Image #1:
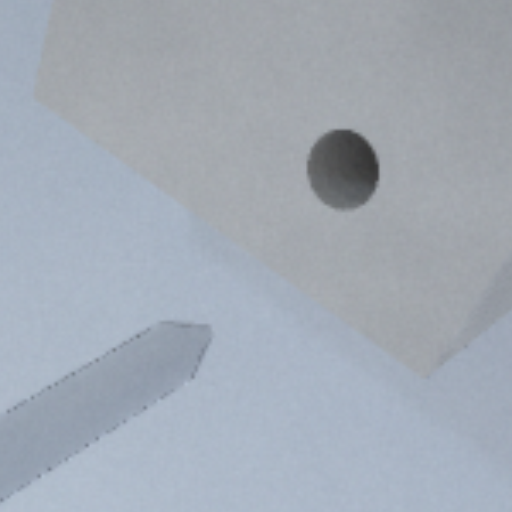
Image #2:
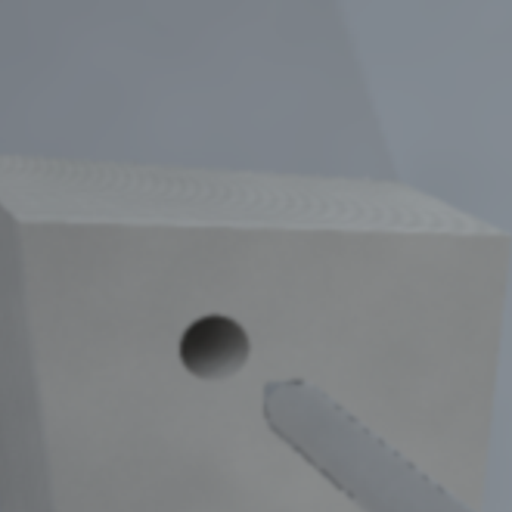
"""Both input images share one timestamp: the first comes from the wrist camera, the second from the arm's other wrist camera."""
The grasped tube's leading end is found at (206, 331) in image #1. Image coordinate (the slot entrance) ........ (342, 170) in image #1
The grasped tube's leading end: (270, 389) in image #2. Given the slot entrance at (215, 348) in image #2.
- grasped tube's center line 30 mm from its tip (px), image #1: (46, 430)
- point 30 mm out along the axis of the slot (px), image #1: (217, 237)
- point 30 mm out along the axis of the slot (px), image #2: (295, 416)
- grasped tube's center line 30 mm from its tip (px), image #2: (378, 479)
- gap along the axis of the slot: 3.7 cm
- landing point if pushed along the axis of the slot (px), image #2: (170, 305)
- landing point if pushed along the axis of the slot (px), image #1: (356, 239)
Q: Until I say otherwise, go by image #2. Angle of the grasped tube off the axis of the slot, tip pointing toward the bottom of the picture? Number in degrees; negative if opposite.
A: 0.0
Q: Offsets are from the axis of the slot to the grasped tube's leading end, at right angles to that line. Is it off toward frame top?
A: Yes
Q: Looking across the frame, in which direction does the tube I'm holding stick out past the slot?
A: To the left.
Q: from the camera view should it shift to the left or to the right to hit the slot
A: to the right
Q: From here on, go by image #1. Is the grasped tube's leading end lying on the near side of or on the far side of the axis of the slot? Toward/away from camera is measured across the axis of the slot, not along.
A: far side
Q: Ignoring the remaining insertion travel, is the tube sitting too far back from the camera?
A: Yes.
